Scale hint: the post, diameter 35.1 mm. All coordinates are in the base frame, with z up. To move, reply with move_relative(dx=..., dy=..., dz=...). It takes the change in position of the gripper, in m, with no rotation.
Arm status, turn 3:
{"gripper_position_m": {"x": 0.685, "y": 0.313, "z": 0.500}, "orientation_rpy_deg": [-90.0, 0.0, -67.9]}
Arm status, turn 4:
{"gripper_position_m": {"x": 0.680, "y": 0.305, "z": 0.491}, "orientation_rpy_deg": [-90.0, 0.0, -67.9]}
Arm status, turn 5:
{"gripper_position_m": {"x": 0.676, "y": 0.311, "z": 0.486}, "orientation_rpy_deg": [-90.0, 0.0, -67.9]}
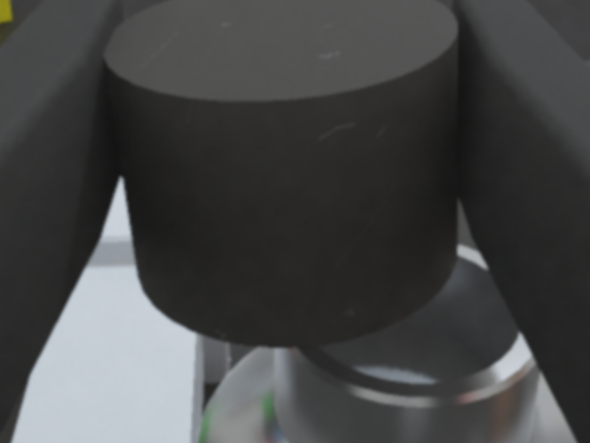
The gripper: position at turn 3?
{"x": 0.685, "y": 0.313, "z": 0.500}
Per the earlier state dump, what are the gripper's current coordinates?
{"x": 0.676, "y": 0.311, "z": 0.486}
